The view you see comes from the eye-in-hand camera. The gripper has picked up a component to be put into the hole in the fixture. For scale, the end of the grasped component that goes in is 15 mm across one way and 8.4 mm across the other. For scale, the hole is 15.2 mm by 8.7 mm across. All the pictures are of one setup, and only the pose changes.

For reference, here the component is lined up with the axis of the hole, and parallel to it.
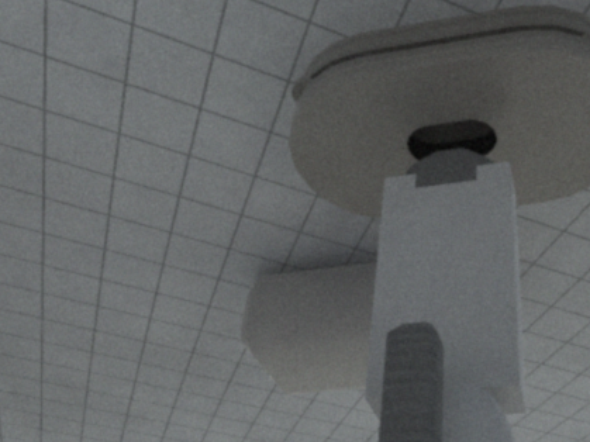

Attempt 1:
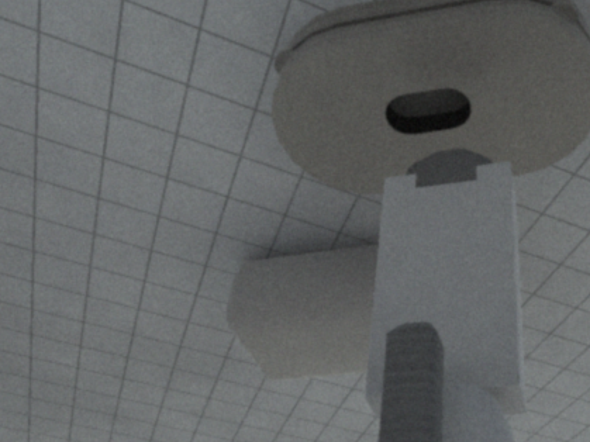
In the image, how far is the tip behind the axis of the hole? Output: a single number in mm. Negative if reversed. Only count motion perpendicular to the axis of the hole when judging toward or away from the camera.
+0.3
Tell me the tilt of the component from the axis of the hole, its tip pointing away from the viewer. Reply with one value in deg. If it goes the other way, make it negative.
-3.2
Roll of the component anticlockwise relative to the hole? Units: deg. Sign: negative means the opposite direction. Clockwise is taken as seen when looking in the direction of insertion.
0.0
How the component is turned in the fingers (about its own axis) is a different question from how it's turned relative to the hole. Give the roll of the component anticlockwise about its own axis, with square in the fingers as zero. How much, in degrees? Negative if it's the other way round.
0.0
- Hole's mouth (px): (428,112)
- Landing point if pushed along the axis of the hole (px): (452,114)
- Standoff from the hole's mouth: 11.6 mm

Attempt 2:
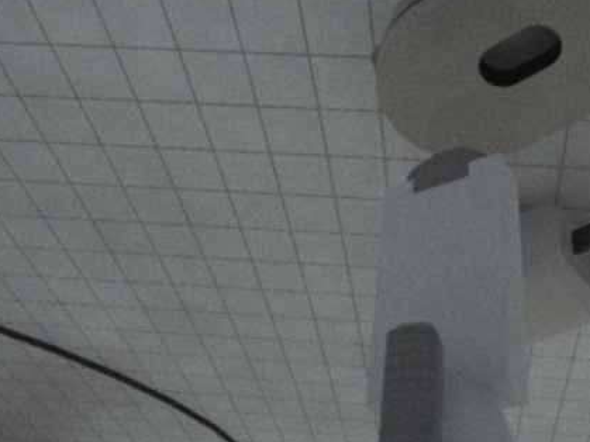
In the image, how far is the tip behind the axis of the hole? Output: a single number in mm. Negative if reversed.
+7.6
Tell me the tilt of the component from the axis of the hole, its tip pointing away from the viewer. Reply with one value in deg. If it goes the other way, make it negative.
-1.5
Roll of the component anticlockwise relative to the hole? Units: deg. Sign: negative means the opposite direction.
-12.2
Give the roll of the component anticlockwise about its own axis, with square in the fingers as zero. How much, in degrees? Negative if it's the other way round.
+13.3
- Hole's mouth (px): (519,57)
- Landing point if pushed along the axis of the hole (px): (458,90)
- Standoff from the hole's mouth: 17.8 mm

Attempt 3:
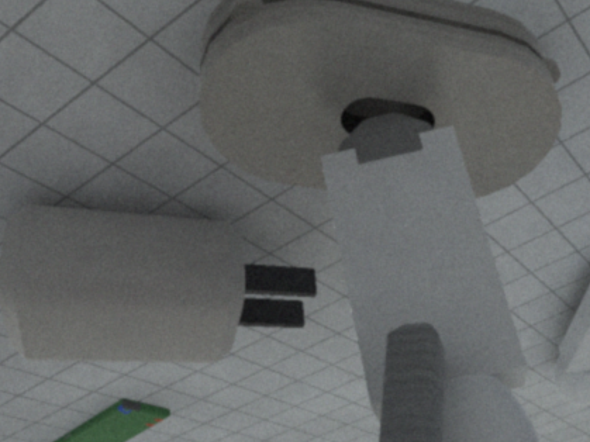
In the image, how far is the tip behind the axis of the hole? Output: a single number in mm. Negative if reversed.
-1.2
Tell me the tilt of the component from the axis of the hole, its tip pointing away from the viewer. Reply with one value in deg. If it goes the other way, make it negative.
-4.6
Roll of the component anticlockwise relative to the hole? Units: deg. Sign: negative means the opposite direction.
+25.7
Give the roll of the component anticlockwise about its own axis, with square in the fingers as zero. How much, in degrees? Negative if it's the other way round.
-5.7
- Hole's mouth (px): (388,121)
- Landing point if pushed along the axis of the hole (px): (380,117)
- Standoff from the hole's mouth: 1.5 mm

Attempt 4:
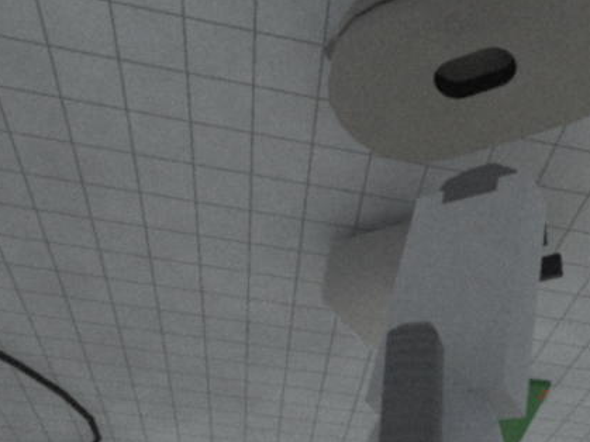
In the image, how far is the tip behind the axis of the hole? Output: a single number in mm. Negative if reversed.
+5.0
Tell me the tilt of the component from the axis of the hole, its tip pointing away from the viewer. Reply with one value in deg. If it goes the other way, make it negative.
+3.1
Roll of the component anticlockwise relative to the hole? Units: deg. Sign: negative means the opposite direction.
+3.5
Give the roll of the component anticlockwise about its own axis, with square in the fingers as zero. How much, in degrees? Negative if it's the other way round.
+15.3
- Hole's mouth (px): (474,74)
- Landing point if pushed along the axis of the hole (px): (484,96)
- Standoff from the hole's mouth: 19.9 mm

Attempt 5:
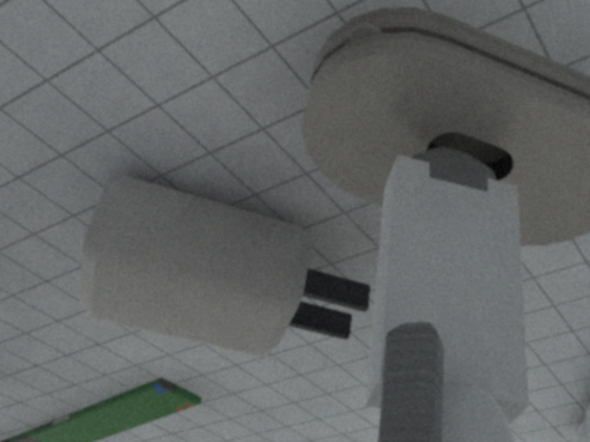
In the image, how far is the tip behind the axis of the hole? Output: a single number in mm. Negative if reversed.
-1.5
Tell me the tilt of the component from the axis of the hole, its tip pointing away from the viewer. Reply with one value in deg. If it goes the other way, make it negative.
0.0
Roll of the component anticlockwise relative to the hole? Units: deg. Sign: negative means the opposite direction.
+5.9
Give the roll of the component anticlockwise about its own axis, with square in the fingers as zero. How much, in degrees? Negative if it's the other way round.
-30.4
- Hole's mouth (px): (470,158)
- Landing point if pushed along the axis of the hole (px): (451,151)
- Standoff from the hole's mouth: 1.6 mm

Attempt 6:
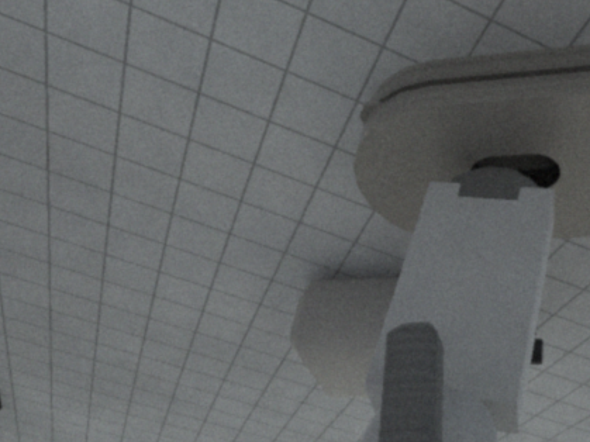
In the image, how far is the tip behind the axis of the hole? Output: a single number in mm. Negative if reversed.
-0.2
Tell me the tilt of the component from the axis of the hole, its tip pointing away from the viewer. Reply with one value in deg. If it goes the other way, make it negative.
+3.6
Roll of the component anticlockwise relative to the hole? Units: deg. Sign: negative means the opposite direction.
-4.1
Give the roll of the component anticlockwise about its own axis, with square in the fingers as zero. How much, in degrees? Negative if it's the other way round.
-3.9
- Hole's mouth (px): (514,173)
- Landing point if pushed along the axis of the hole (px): (499,171)
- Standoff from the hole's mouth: 1.1 mm

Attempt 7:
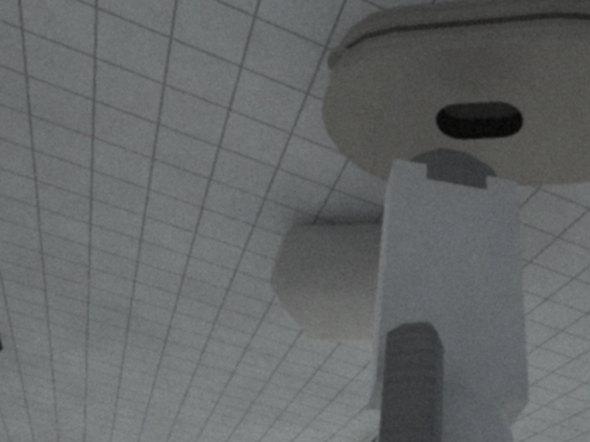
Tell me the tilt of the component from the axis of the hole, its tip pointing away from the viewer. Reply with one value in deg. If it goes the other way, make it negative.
+5.5
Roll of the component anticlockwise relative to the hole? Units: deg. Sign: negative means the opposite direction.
-25.0
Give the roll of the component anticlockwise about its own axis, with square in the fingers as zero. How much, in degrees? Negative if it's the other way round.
-25.0
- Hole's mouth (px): (479,121)
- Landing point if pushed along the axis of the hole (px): (457,118)
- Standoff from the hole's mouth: 9.0 mm
